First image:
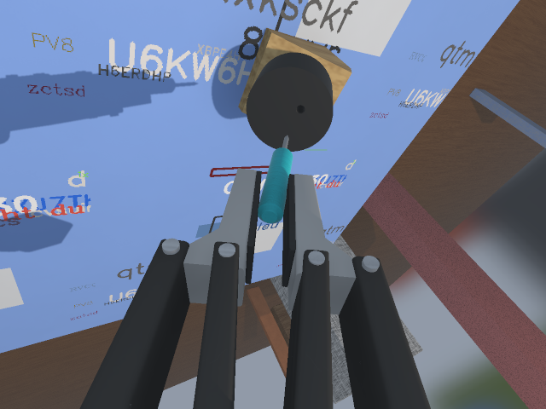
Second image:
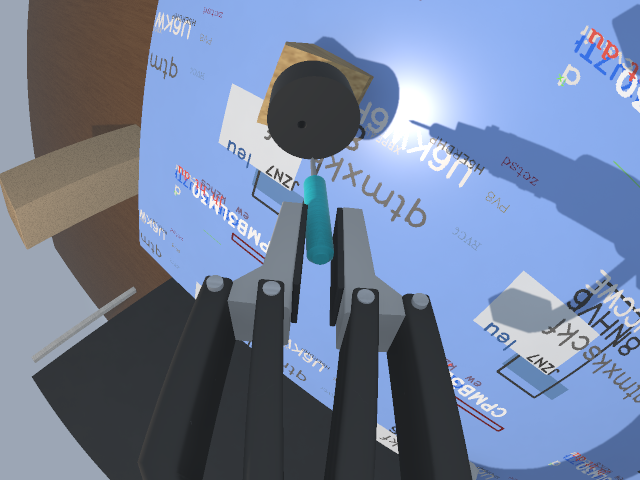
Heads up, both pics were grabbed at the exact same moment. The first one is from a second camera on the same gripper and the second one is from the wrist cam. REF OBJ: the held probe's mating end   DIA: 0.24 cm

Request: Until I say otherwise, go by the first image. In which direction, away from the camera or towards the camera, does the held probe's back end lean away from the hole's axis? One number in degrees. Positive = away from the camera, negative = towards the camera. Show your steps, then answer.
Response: If it were straight, the held probe would be seen about 26° from end-on
It's seen about 26° from end-on
Its back end leans 26 - 26 = 0°
=> 0
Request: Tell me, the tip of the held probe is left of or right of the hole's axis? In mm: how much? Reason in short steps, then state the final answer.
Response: Tip at (287, 135), hole at (300, 109)
Gap along the axis ≈ 37.1 mm
Pushed straight in, it lands at (293, 108)
Its miss has a component of 7.3 px left
Scale that way ≈ 1.63 px/mm
Offset = 7.3 / 1.63 = 4.5 mm
=> Left, 4.5 mm
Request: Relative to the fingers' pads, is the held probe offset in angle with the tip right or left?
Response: Right
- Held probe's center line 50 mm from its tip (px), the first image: (274, 191)
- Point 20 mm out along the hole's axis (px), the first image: (298, 122)
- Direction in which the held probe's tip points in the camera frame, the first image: [0.13, -0.62, 0.78]
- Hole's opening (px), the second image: (302, 124)
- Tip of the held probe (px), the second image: (312, 157)
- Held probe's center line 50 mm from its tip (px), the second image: (318, 227)
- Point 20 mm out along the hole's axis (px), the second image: (302, 140)
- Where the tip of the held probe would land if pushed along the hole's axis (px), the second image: (309, 124)
